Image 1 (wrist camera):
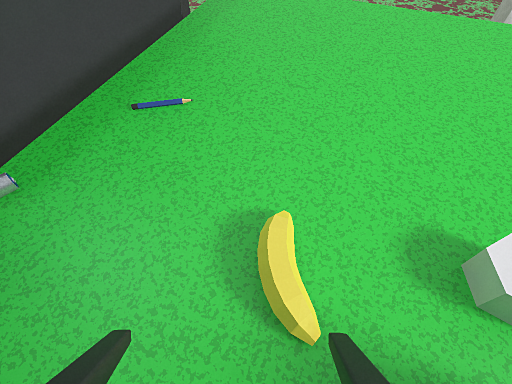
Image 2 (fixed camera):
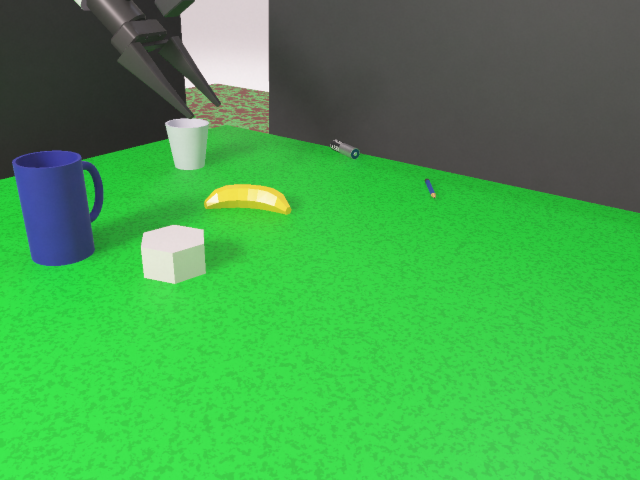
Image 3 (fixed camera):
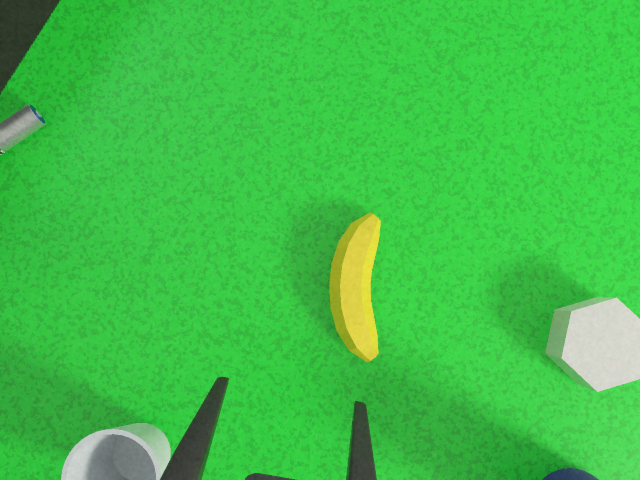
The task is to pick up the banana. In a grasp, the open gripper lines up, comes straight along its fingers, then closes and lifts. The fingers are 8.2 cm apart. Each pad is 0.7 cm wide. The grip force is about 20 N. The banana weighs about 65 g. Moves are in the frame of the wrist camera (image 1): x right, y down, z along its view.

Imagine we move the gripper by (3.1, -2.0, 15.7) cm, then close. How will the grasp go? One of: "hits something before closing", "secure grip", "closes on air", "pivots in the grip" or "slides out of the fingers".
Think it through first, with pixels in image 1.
Open fingertips: (234, 233) and (319, 234)
Their height above the table: 1.0 cm
Way in: clear.
The fingers overlap it by 3.1 cm from their tips.
Width at the pads: 3.2 cm
Once gripped, the pads press on it about 10° from head-on.
Weight: about 65 g
Center of mass: (282, 267)
The pads can hold that.
Answer: secure grip

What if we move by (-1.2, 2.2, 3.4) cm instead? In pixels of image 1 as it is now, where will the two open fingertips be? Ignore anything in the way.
(136, 346) and (290, 348)

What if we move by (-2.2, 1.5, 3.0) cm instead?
(113, 335) and (272, 338)

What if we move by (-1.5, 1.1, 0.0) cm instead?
(95, 361) and (292, 364)
